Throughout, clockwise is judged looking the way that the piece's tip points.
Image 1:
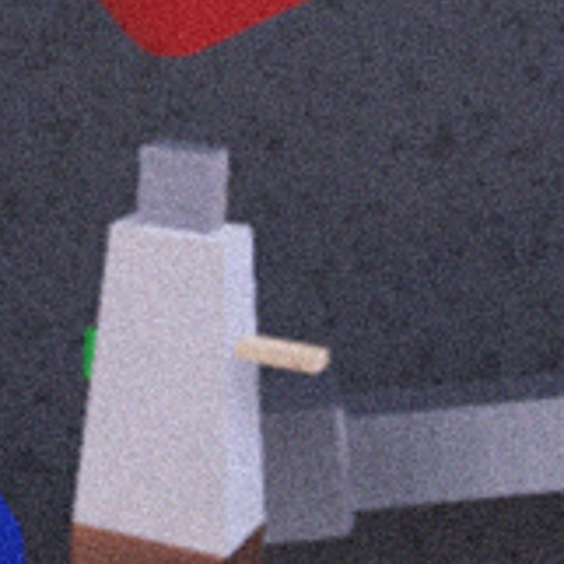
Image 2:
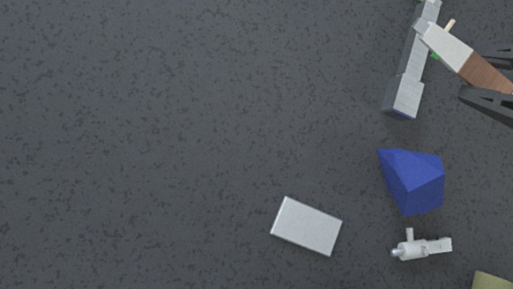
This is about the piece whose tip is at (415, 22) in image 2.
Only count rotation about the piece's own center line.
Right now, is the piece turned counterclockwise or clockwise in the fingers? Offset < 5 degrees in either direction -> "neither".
Counterclockwise
